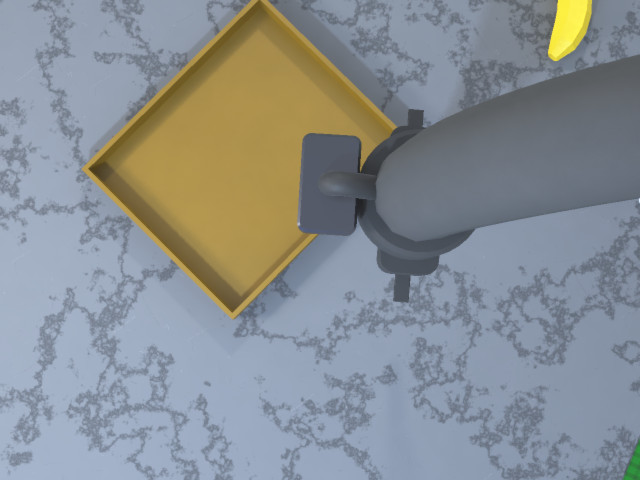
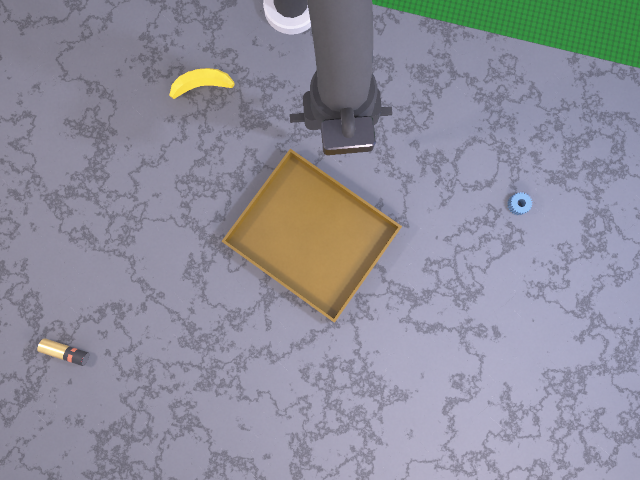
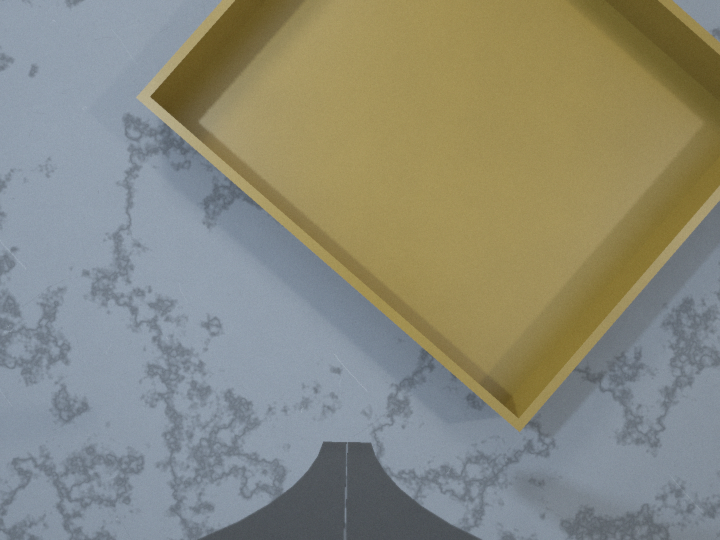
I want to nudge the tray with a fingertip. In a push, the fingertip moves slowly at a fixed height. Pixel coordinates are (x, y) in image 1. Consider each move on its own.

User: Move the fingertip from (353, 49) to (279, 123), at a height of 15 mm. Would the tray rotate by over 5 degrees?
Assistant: No

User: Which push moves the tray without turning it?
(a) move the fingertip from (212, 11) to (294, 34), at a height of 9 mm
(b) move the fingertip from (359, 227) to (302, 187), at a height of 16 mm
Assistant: (b)

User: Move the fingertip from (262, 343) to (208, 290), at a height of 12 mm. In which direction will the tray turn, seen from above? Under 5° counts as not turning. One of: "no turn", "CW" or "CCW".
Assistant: CW

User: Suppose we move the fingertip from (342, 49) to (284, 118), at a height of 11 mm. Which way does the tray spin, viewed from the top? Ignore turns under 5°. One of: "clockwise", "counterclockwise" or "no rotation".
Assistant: no rotation

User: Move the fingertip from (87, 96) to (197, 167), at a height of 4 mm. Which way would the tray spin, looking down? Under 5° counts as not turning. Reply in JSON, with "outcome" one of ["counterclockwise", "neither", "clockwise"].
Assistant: {"outcome": "counterclockwise"}

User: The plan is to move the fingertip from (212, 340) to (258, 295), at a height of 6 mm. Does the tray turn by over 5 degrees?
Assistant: Yes.
